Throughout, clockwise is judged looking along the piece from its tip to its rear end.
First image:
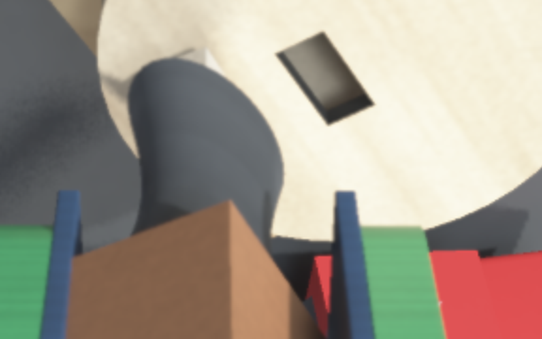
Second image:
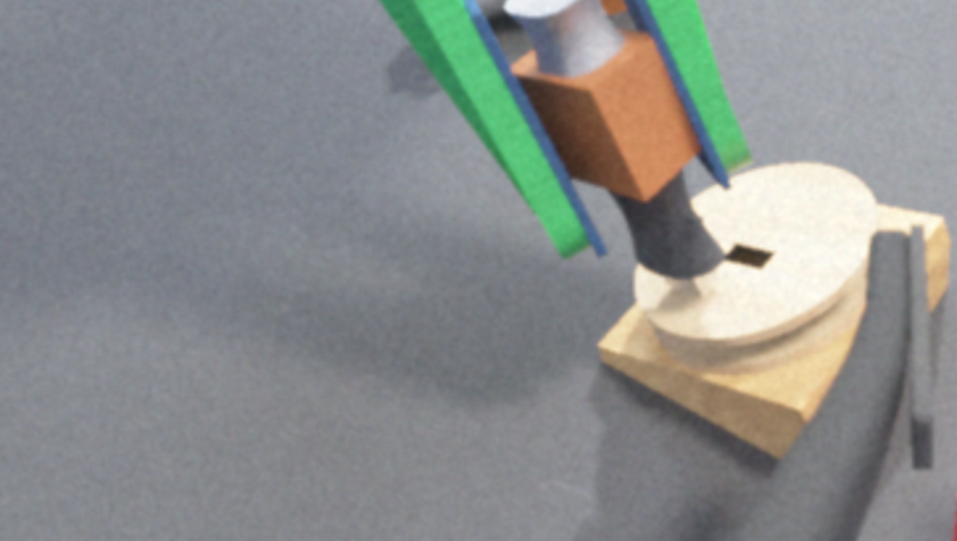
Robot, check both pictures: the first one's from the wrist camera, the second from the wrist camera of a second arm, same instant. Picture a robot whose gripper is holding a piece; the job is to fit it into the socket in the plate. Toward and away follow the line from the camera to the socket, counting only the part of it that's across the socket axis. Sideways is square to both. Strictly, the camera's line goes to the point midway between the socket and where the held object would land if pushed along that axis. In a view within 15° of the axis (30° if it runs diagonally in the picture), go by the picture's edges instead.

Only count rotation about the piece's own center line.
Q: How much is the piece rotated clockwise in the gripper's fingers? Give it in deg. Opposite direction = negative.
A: 27
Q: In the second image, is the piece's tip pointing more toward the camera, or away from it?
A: Away
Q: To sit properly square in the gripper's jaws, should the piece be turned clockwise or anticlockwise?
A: Anticlockwise
